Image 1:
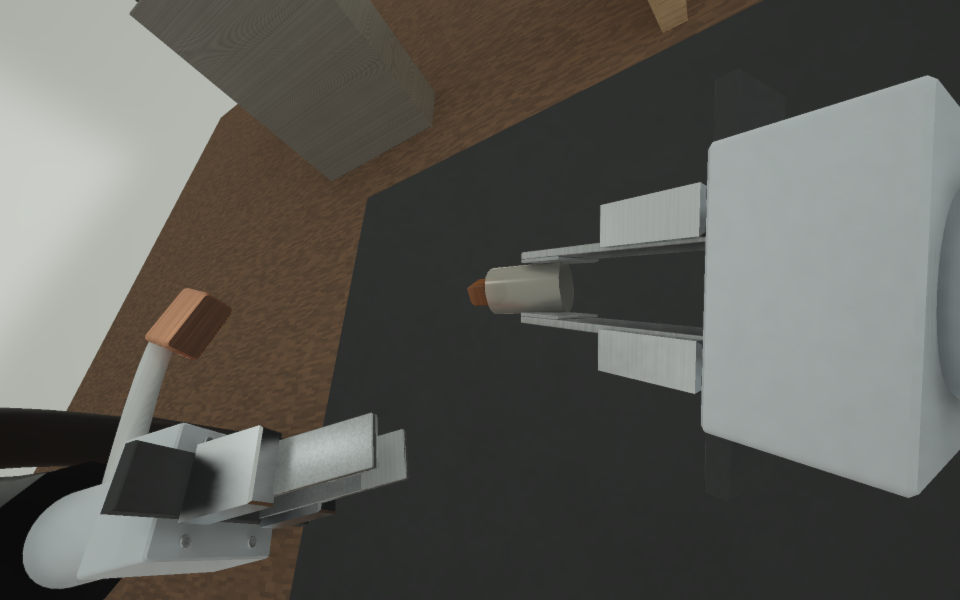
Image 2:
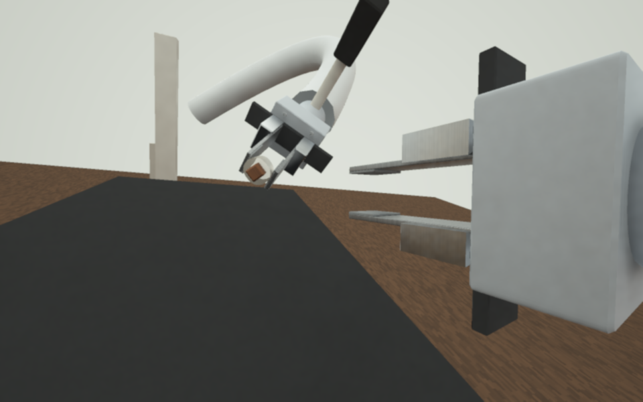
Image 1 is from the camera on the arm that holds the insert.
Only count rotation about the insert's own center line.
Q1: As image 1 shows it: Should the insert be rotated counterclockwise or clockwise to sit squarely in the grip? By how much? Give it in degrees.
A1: 22° clockwise

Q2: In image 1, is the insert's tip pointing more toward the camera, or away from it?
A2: Away

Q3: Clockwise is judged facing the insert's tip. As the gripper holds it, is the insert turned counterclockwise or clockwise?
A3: Clockwise

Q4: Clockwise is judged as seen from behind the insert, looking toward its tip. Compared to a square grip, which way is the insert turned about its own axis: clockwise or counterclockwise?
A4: Counterclockwise

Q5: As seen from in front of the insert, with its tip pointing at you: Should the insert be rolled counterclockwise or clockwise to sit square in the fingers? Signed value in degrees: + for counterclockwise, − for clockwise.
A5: 22
